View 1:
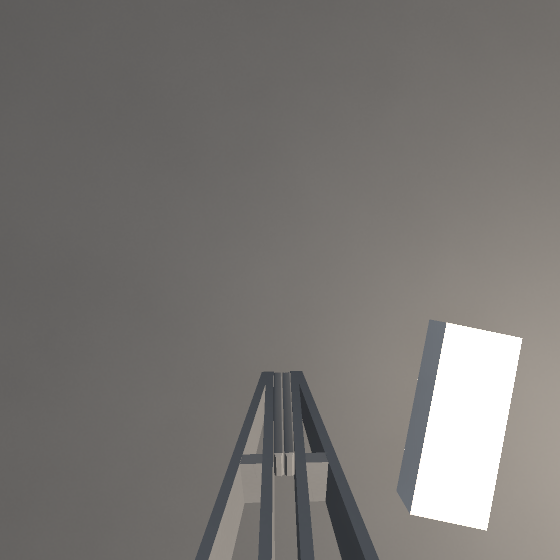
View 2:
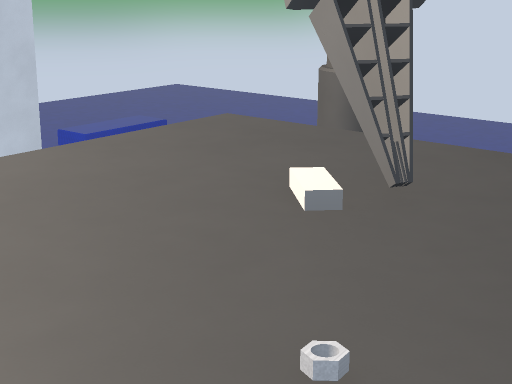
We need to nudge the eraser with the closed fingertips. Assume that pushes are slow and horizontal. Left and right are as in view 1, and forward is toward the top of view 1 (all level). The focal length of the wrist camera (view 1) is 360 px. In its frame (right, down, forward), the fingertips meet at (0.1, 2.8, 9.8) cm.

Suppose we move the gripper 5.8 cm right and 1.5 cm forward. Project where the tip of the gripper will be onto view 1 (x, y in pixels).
(496, 327)

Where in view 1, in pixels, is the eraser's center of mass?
(456, 418)

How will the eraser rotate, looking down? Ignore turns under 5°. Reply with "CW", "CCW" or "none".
CW

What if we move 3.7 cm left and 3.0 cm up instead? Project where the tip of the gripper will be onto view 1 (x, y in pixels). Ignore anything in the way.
(87, 420)
